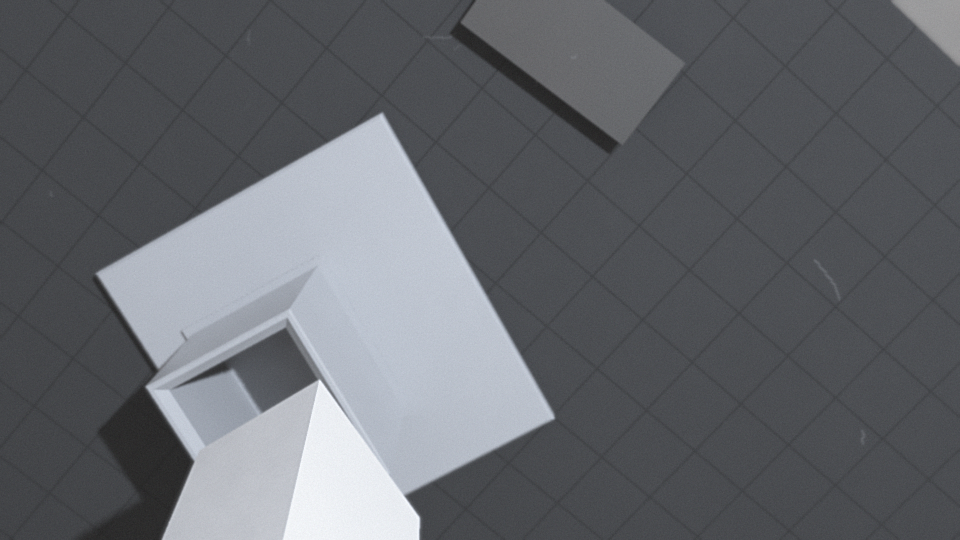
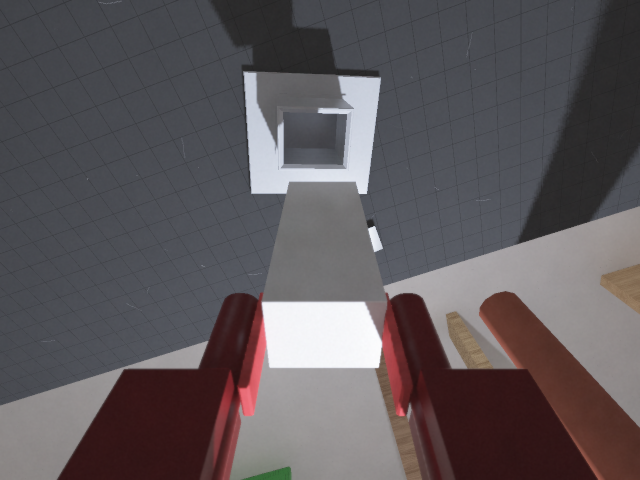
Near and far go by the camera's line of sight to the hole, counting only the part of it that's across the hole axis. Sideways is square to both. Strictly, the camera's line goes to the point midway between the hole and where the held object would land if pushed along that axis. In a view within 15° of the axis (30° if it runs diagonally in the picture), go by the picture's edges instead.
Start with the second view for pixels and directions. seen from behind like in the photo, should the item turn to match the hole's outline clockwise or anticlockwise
clockwise
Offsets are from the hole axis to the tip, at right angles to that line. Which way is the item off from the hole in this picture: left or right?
left
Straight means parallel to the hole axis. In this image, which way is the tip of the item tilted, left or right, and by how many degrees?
Right, 5 degrees
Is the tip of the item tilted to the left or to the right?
The tip is tilted to the right.
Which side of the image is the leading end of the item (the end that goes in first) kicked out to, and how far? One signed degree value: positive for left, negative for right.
-5°
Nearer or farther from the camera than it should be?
farther
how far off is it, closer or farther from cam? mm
farther, 18 mm
